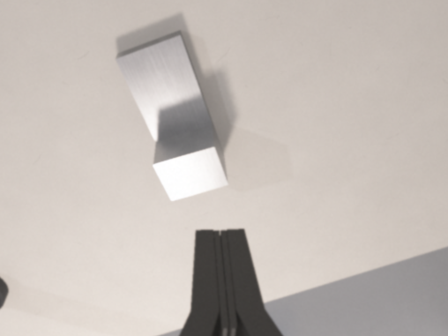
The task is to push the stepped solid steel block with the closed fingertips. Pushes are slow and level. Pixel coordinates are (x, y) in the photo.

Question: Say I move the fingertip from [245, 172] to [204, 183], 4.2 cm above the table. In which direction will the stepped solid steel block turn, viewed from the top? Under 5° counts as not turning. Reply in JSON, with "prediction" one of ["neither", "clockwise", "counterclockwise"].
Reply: {"prediction": "clockwise"}
